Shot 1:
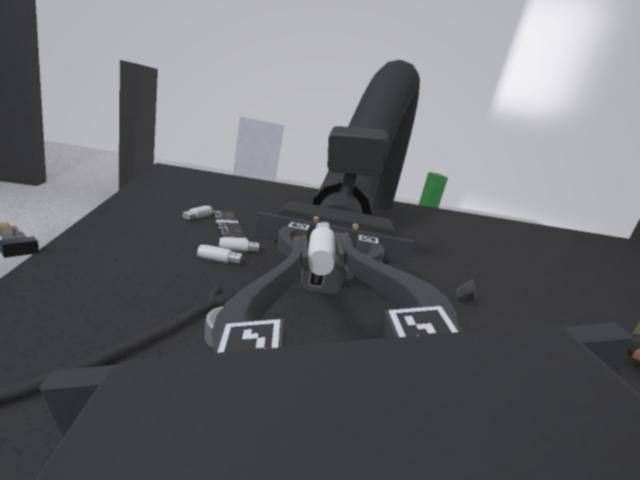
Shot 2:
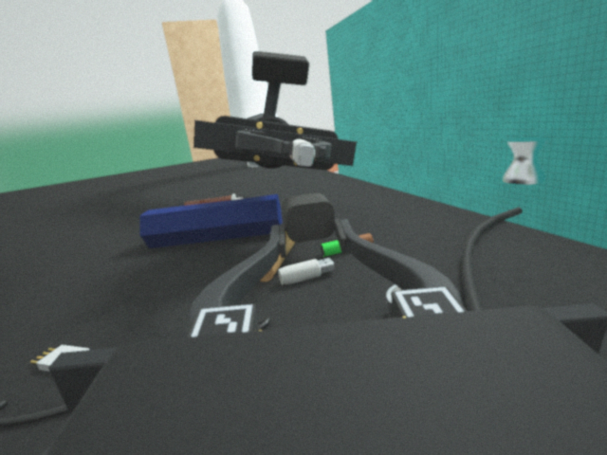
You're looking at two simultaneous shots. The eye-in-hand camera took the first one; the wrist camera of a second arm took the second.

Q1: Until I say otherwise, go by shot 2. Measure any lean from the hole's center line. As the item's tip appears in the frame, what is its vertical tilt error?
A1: Tip tilted up
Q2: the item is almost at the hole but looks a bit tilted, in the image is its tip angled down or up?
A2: its tip is angled up.
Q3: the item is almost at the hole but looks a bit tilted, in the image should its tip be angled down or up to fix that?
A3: its tip should be angled down.
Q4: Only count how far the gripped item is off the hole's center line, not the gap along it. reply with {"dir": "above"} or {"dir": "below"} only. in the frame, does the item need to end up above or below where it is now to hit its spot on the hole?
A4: {"dir": "below"}
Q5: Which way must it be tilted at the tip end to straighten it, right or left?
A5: right
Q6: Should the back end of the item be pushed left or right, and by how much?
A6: Left, 4°
